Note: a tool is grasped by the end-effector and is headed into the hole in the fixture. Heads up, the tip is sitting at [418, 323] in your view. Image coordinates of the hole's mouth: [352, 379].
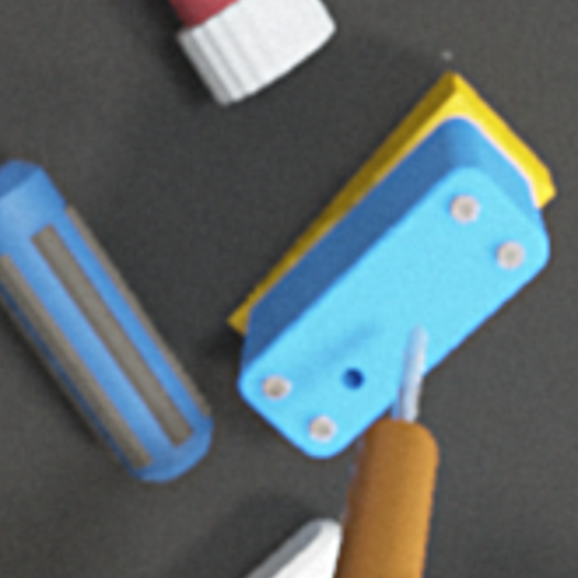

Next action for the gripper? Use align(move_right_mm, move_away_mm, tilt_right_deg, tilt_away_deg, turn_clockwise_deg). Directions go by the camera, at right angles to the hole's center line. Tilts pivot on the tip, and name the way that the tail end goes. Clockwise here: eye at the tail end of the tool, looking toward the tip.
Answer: align(-10.5, 13.9, 6, -2, 0)
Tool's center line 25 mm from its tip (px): [404, 404]
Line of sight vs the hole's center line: 25 deg
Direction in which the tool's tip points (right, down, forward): [0.09, -0.60, 0.79]
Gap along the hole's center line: 11 mm
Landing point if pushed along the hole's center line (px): [416, 294]
